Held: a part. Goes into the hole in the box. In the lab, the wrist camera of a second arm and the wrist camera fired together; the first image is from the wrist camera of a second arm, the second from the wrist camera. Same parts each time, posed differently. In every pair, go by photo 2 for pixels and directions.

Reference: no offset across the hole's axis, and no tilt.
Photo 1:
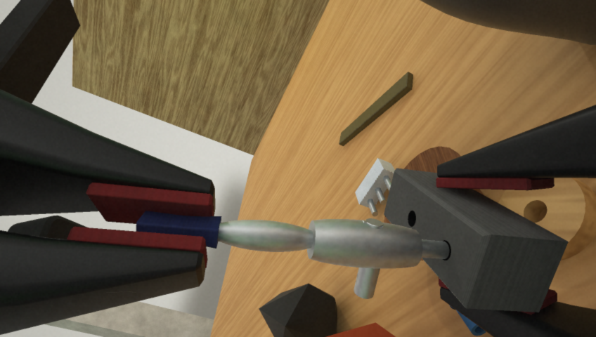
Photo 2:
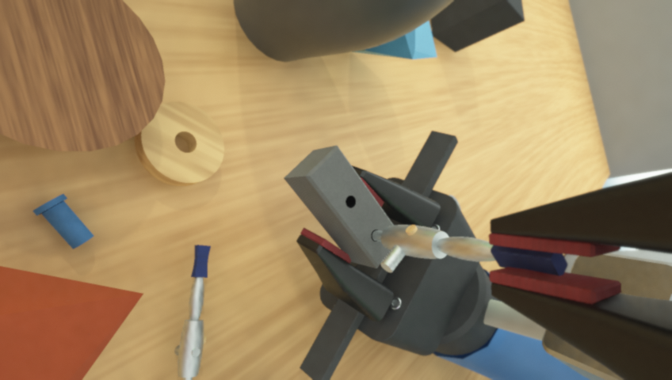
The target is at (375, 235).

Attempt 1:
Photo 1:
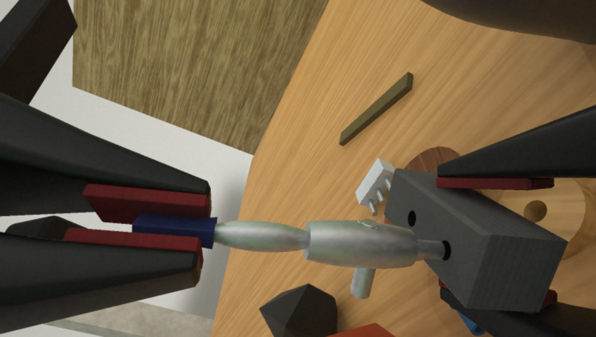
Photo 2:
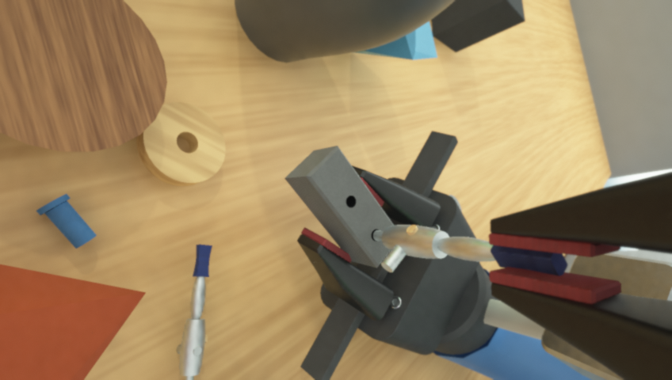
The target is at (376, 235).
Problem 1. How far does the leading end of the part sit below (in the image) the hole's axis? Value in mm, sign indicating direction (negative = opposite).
0.0

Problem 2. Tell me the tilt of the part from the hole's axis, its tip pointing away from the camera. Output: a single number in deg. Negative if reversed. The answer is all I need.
0

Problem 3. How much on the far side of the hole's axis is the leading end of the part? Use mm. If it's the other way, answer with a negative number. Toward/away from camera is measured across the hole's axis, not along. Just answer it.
-0.2

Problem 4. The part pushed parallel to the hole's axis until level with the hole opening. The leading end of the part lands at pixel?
(375, 235)

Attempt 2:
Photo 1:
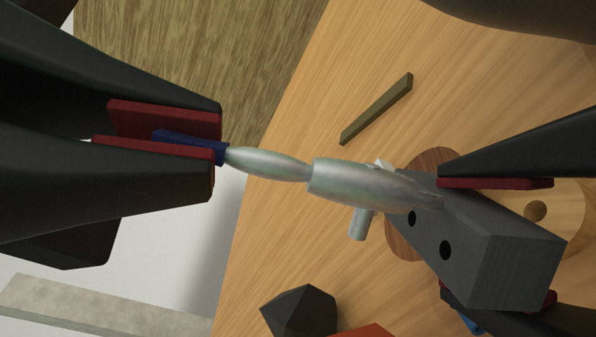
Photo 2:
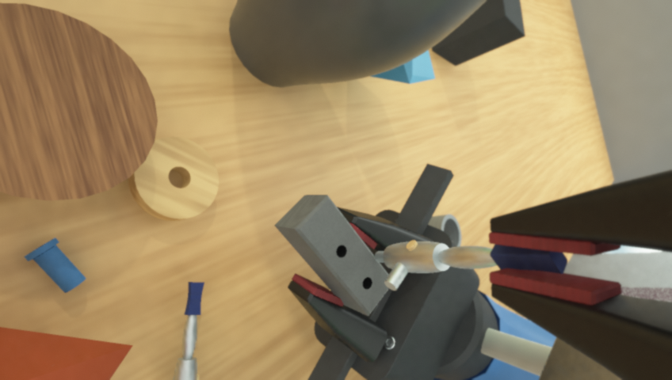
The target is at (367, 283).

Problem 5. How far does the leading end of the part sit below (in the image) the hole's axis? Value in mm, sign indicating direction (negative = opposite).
-9.2

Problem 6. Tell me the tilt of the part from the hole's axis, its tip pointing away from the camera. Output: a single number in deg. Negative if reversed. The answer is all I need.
3

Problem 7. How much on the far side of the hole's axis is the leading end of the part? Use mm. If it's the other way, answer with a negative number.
0.8

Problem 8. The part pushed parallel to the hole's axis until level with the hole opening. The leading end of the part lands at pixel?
(376, 256)

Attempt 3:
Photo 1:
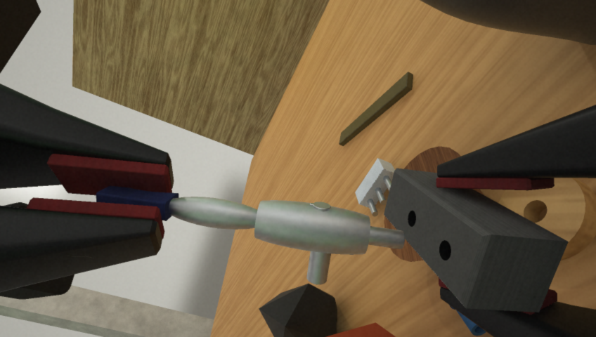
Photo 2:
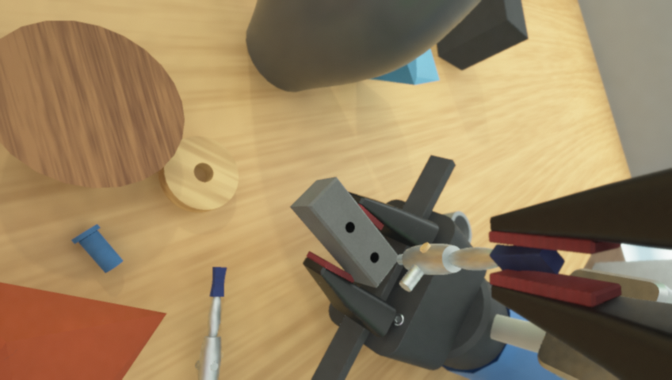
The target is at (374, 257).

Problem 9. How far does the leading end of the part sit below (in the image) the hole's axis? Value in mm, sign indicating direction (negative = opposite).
-0.8

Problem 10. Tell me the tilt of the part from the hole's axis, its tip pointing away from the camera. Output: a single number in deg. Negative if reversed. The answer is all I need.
10

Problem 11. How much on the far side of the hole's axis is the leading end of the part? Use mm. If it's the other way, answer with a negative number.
3.0

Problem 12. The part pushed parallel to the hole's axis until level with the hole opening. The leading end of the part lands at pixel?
(381, 256)
